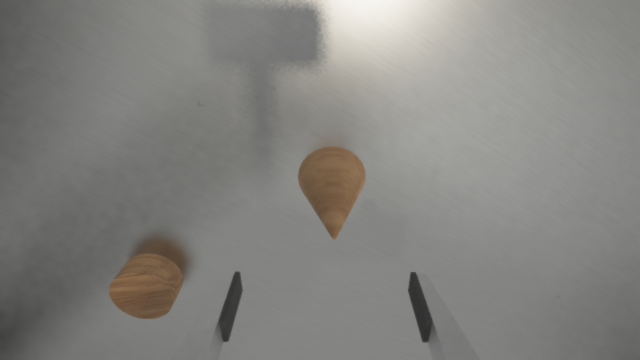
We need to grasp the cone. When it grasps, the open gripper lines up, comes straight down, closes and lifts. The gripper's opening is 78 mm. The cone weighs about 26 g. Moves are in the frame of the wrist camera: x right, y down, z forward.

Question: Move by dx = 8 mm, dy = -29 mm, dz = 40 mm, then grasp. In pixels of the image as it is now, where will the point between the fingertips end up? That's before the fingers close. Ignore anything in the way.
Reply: (337, 210)

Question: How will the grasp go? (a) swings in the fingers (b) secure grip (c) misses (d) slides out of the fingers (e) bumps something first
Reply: b

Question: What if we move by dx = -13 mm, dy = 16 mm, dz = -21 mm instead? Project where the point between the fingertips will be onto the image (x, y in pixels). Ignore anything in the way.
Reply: (294, 335)

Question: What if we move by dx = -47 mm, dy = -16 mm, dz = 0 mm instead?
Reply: (225, 246)
